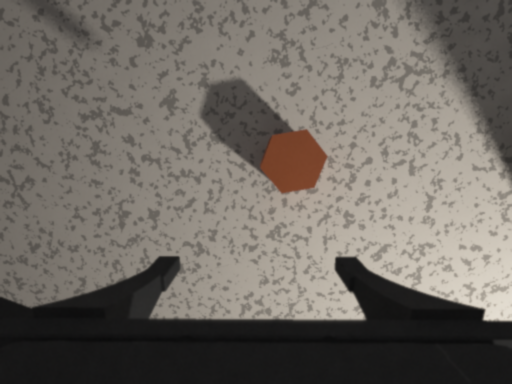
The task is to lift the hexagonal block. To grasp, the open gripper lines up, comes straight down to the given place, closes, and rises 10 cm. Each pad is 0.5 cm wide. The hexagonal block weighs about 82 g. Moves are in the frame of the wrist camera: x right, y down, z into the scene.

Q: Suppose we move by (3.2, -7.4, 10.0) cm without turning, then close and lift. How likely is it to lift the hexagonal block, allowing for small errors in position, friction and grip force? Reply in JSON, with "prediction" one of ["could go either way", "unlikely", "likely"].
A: {"prediction": "likely"}

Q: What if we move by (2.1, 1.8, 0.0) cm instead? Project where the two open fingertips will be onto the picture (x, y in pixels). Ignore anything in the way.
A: (222, 298) and (375, 298)
